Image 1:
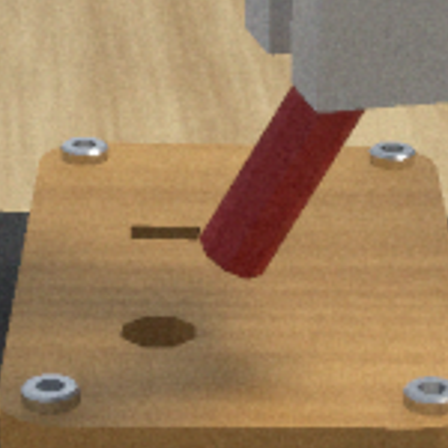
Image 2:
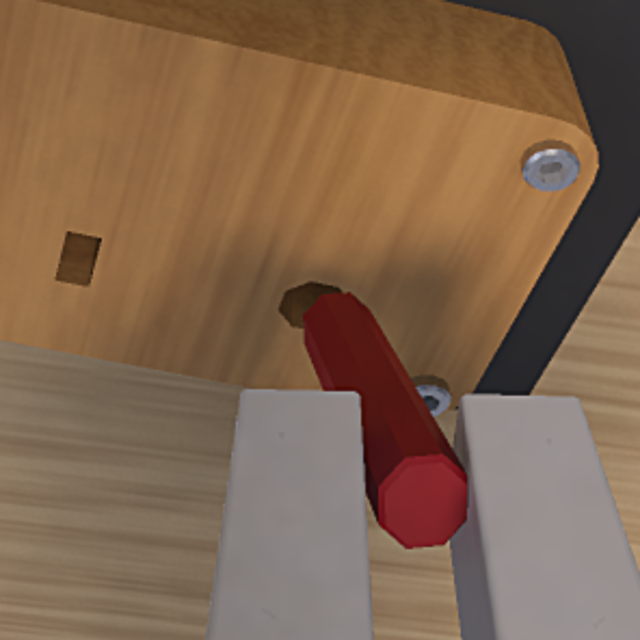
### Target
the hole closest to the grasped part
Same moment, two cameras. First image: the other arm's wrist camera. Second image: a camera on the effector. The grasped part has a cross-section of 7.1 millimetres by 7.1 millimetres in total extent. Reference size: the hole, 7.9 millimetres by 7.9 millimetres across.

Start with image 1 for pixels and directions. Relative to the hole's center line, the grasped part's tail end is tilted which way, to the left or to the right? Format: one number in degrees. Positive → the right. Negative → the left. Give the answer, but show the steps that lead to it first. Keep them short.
Leading end at (228, 259)
10 mm back along its center line: (276, 182)
If it were straight, that would be at (228, 169)
The difference has a component of 47.6 px to the right
At about 9.73 px/mm, that's 47.6 / 9.73 = 4.9 mm
Its tail end leans asin(4.9 / 10) = 29° that way, so its leading end points to the left
Answer: +29
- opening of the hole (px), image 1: (158, 331)
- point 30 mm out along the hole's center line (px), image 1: (154, 58)
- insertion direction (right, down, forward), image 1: [-0.05, 0.86, 0.51]
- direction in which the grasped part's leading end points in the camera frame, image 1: [-0.53, 0.74, 0.42]
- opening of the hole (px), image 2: (315, 307)
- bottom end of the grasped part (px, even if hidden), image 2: (336, 324)
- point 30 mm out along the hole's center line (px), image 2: (320, 571)
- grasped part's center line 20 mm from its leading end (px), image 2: (382, 417)
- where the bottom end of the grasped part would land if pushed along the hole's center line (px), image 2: (333, 263)
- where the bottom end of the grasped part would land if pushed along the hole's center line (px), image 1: (228, 332)
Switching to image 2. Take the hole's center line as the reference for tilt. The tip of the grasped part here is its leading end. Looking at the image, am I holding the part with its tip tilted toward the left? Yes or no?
Yes
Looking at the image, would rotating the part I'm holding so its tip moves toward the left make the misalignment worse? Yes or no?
Yes
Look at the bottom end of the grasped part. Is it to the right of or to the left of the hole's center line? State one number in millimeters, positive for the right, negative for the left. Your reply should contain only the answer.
+2.2
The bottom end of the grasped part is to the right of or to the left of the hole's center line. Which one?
right
